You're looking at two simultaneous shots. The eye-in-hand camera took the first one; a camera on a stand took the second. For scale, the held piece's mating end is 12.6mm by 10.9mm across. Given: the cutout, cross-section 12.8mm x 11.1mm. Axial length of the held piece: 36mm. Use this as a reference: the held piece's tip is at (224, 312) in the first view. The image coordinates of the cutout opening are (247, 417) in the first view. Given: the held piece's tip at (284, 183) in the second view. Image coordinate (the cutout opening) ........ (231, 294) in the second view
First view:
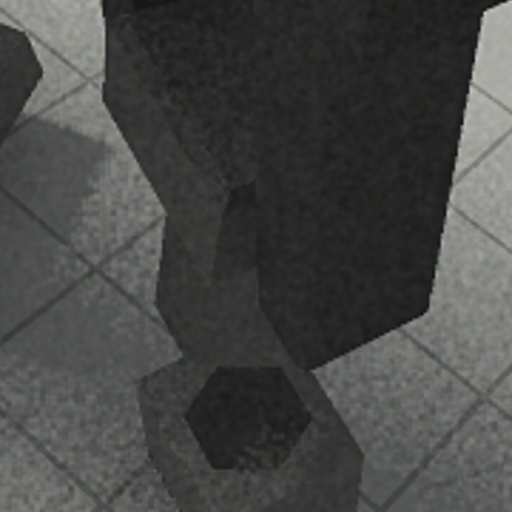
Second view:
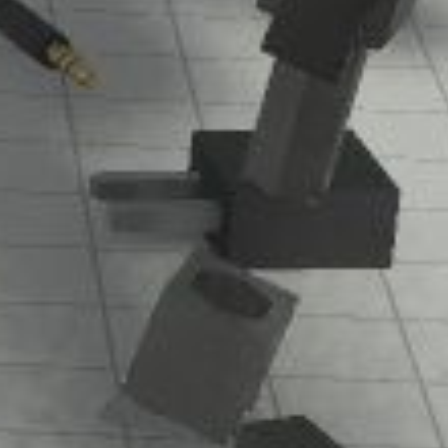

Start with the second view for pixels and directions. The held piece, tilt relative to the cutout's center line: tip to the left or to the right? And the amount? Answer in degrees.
right, 7°
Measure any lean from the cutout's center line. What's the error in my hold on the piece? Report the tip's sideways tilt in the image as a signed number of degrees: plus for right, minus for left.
7°
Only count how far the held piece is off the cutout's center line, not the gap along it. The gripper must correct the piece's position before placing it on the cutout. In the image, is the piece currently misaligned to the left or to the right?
To the right
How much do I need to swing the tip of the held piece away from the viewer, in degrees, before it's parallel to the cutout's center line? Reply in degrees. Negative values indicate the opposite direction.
4
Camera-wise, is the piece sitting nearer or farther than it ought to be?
nearer
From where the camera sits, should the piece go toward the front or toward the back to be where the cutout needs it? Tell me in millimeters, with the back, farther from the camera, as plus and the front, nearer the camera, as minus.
+2.1 mm
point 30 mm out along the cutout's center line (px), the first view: (242, 266)
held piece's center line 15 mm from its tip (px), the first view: (243, 222)
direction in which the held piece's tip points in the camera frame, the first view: [-0.11, 0.56, 0.82]
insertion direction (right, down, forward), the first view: [0.02, 0.55, 0.83]
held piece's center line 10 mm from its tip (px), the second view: (304, 115)
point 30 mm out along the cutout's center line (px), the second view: (311, 108)
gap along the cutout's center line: 19.4 mm
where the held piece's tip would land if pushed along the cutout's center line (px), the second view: (233, 302)
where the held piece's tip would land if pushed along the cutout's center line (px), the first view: (230, 404)
